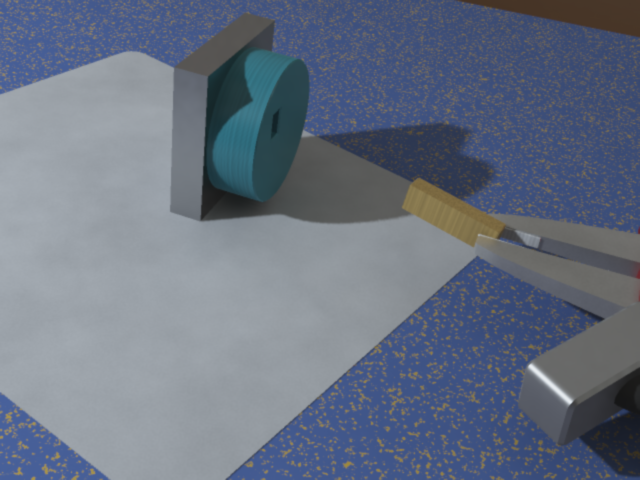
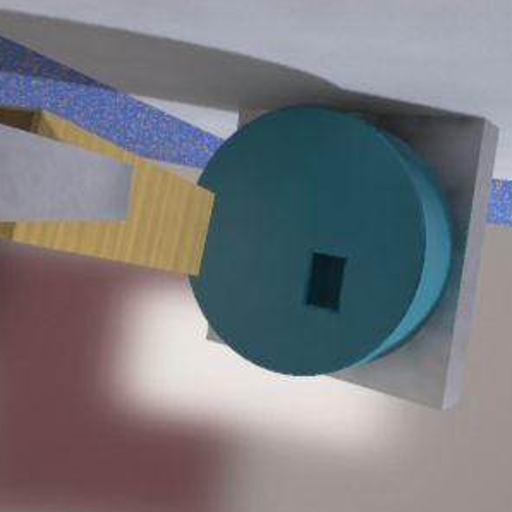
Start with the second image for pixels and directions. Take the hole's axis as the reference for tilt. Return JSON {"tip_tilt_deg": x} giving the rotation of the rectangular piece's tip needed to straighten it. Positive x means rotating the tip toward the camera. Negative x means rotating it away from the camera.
{"tip_tilt_deg": 12}
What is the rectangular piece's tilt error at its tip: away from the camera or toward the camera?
The tip is off by 12° away from the camera.
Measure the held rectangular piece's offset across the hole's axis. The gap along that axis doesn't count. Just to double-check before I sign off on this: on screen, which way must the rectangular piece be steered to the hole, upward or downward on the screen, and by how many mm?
Downward, 9.1 mm
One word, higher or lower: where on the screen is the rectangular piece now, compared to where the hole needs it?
higher
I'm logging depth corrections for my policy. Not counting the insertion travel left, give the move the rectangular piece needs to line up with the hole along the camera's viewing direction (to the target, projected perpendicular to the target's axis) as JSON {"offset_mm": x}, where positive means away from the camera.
{"offset_mm": 8.9}
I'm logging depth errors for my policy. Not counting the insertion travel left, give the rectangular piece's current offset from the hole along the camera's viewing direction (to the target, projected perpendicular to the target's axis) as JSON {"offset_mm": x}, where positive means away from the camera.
{"offset_mm": -8.9}
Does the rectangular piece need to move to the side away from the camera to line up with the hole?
Yes
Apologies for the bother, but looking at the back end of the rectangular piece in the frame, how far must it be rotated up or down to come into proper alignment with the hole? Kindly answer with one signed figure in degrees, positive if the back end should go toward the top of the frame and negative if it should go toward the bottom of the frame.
-5°
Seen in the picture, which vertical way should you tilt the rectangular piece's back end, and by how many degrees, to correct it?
Down, 5°
